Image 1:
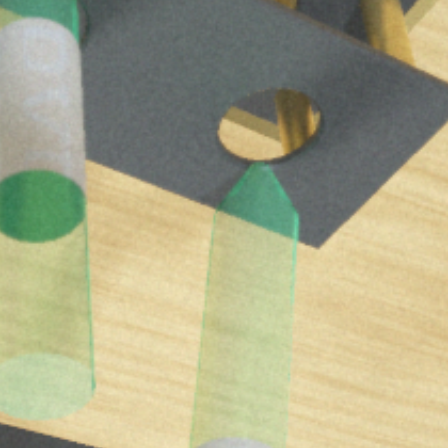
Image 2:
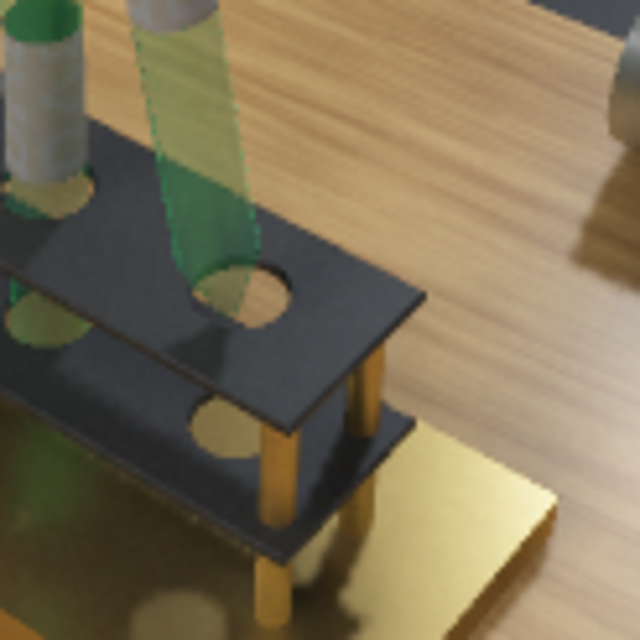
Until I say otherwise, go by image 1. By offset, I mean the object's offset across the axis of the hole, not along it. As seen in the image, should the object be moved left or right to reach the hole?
Right
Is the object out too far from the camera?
Yes
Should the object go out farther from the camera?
No
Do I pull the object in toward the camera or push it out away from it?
Pull it in toward the camera, 5 mm.
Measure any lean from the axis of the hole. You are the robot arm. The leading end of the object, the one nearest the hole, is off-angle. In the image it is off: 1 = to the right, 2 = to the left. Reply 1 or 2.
1
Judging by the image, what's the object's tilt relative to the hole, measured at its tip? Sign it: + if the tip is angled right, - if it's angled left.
9°
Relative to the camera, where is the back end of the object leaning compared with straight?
Toward the camera
